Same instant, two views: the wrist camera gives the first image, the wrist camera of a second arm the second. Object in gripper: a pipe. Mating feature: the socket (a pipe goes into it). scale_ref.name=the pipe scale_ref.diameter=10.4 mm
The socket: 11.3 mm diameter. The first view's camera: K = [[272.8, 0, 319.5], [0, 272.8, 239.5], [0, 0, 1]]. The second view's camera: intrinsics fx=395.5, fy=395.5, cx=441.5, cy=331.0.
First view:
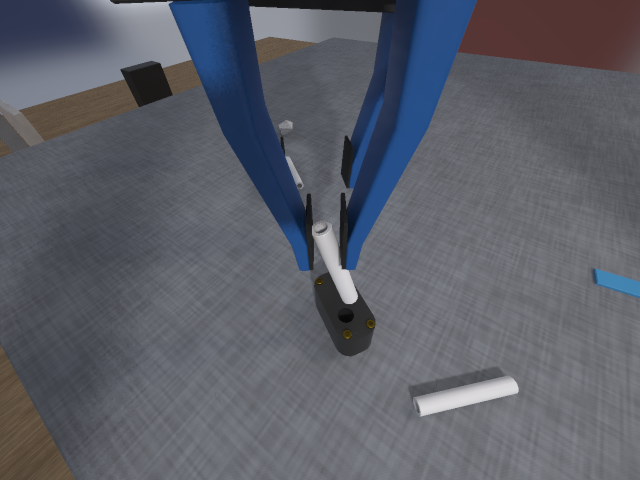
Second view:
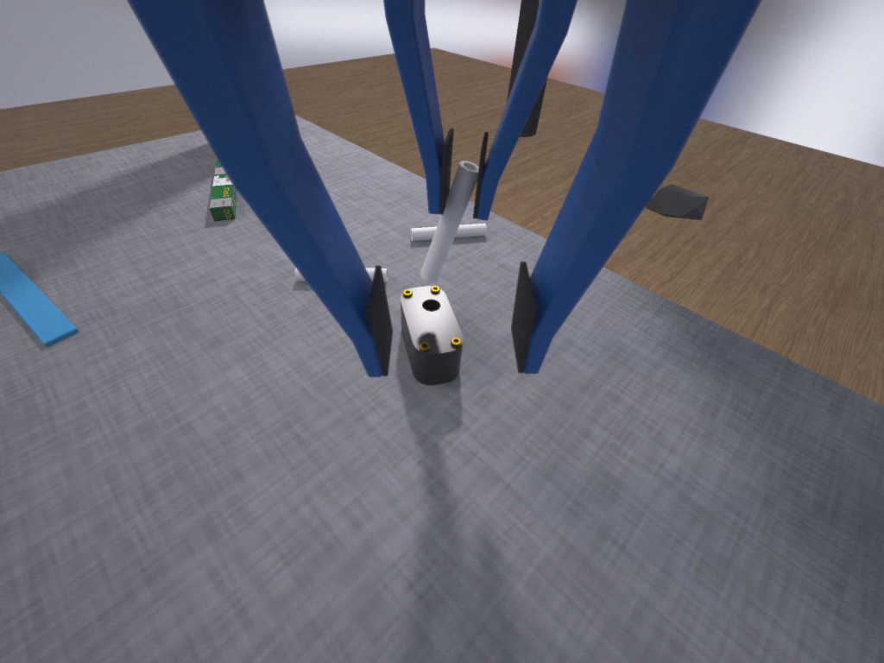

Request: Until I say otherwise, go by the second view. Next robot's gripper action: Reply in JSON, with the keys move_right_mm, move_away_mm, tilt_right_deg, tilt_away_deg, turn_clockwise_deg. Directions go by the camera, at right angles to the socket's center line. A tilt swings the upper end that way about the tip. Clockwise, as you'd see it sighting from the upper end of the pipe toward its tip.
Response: {"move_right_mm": 1.8, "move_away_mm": 0.8, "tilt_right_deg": -15, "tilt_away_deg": 1, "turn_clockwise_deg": 0}
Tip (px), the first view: x=349, y=296
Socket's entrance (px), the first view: x=345, y=315
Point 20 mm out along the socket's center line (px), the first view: x=347, y=300
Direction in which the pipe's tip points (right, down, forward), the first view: [0.28, 0.64, 0.71]
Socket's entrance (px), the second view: x=431, y=305
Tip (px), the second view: x=429, y=276
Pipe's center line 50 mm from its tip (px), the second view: x=459, y=196
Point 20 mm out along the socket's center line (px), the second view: x=432, y=278
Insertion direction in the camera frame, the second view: [-0.05, 0.70, 0.71]
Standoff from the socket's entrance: 22 mm
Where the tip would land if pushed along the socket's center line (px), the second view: x=428, y=306
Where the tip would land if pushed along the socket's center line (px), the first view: x=348, y=313

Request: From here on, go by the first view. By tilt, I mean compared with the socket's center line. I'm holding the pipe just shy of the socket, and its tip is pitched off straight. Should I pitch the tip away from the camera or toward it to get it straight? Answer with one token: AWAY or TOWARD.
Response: TOWARD
